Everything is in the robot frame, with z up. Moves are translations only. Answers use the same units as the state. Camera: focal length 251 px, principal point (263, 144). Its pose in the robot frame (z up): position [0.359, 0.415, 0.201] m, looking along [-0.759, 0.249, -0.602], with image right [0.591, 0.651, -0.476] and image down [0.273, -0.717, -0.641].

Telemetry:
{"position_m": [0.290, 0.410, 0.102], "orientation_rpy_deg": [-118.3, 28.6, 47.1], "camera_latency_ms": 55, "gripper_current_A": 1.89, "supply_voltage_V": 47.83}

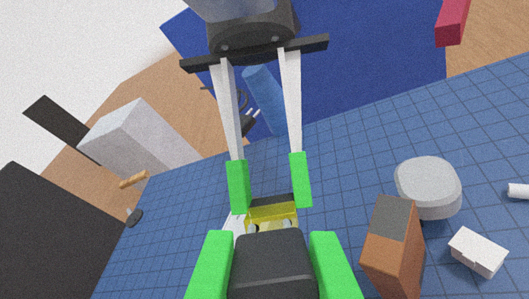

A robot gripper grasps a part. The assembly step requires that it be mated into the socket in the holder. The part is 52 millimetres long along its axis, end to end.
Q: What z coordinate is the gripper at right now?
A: 0.102
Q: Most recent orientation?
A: [-118.3, 28.6, 47.1]
